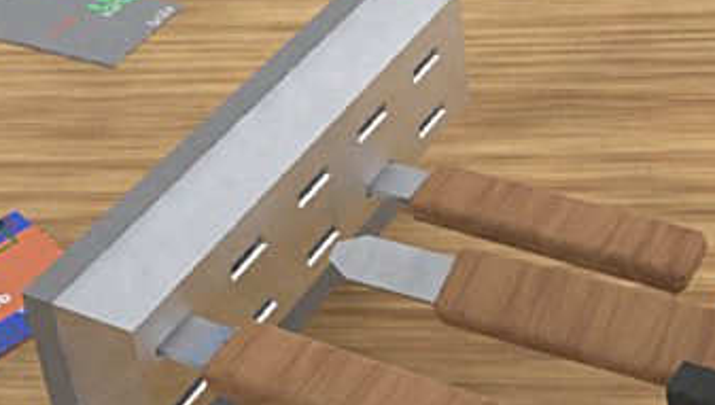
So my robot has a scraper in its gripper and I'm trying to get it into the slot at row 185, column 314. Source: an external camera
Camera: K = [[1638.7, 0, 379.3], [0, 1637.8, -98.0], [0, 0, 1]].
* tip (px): (333, 251)
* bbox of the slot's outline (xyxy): [299, 166, 328, 204]
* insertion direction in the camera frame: [-0.86, -0.15, 0.49]
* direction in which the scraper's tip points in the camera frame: [-0.84, -0.11, 0.54]
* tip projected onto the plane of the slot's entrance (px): (290, 238)

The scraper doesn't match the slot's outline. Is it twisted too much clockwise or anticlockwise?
anticlockwise

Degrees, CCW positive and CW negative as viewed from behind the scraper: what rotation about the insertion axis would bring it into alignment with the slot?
-22°

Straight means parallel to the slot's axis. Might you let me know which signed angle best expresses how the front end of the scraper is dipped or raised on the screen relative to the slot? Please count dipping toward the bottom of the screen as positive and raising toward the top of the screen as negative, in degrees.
+2°

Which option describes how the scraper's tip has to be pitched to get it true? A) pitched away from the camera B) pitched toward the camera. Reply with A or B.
B

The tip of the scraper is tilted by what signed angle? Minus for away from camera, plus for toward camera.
-4°
